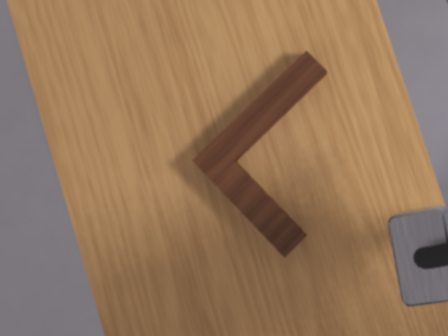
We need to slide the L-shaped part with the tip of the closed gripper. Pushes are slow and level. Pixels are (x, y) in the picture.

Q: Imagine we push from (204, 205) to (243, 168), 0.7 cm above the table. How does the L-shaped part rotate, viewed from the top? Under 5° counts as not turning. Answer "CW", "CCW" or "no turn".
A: no turn
